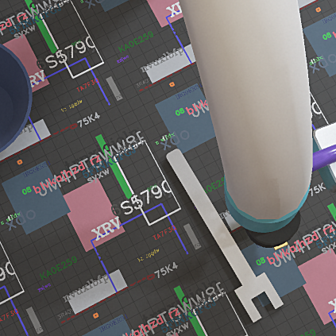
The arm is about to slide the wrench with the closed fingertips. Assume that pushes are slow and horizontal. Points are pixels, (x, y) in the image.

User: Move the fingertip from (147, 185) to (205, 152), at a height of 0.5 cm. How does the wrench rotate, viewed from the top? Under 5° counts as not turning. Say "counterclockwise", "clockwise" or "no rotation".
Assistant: clockwise
